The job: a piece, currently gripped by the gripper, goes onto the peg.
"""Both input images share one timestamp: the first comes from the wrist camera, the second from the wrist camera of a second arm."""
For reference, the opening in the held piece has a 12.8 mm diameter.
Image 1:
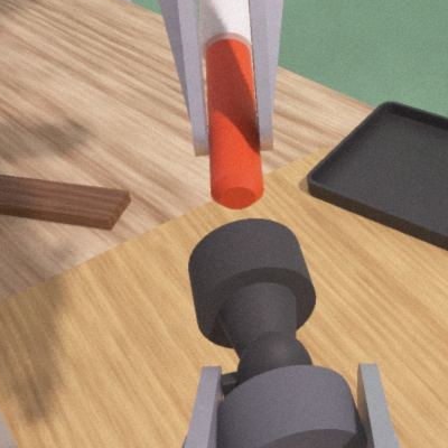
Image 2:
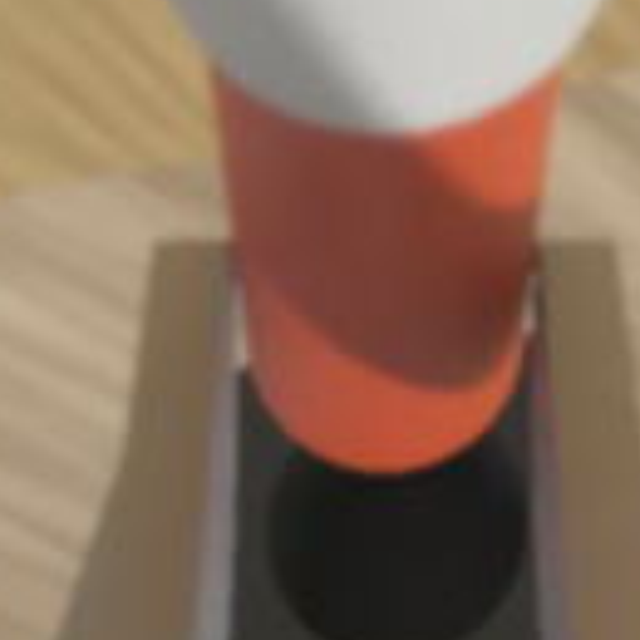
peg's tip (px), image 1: (237, 198)
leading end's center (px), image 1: (244, 259)
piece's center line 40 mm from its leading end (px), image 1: (290, 438)
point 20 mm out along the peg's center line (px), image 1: (243, 274)
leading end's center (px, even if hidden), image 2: (396, 524)
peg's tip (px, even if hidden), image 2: (384, 337)
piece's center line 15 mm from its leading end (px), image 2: (434, 631)
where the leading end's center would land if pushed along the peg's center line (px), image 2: (397, 430)
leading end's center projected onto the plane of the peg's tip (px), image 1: (239, 187)

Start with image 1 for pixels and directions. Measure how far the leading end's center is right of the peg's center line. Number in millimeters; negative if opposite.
0.5

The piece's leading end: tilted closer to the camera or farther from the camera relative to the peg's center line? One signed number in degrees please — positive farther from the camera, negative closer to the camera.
9

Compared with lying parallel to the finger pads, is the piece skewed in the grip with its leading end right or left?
left

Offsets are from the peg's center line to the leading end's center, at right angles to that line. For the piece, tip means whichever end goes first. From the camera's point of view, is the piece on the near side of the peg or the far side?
The near side.

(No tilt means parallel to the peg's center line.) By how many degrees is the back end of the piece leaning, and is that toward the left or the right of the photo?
8°, toward the right.
